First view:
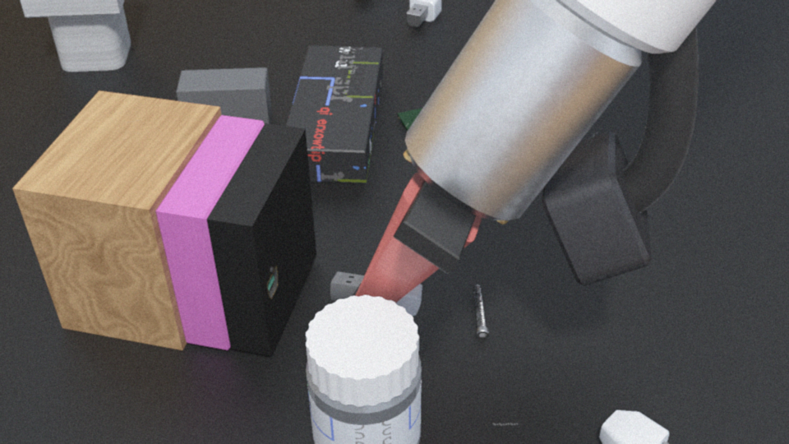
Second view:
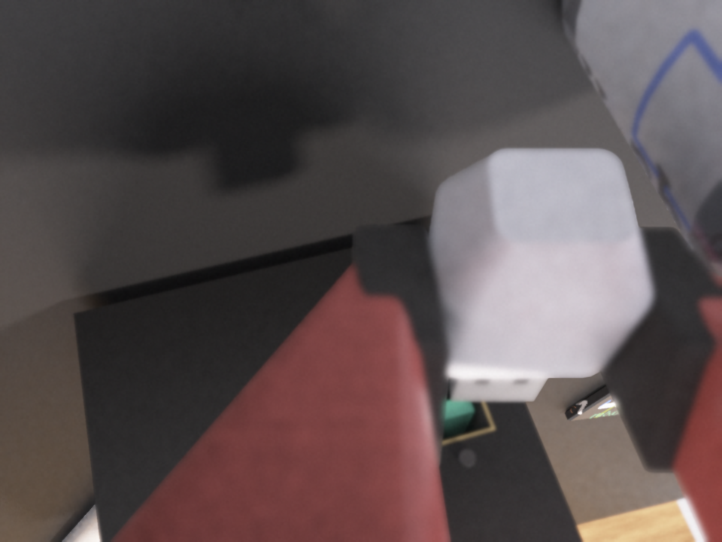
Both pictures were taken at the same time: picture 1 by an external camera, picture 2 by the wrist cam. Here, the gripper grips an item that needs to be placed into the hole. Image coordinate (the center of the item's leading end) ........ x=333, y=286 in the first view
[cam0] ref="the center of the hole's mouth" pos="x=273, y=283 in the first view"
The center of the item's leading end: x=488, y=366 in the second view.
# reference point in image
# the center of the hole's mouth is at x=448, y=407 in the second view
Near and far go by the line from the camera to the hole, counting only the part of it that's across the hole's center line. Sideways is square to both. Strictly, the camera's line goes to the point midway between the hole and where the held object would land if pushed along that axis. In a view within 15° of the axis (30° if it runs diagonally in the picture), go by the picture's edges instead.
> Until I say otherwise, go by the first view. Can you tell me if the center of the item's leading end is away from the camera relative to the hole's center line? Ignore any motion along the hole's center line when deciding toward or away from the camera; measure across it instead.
No
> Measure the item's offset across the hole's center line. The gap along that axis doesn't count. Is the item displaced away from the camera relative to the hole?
No
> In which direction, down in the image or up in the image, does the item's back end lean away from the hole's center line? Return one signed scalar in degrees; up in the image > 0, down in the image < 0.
0
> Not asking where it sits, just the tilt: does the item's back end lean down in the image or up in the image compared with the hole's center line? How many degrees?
0°
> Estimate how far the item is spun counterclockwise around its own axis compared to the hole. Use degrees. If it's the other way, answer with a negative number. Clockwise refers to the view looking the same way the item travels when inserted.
-16
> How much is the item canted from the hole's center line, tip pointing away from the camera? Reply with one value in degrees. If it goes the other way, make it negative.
-1
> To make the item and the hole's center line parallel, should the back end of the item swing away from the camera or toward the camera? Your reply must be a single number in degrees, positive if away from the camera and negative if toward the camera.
-1
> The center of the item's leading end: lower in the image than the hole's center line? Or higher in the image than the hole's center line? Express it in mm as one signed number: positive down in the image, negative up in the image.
-3
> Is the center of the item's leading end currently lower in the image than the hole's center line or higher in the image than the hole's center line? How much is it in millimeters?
Higher, 3 mm
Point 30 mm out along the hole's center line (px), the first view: x=357, y=298
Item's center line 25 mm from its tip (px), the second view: x=545, y=230
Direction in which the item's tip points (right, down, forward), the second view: [-0.01, 0.49, 0.87]
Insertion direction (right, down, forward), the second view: [-0.02, 0.49, 0.87]
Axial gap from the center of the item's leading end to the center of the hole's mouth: 22 mm
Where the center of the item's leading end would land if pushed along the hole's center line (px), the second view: x=458, y=434
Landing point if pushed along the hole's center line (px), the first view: x=272, y=276
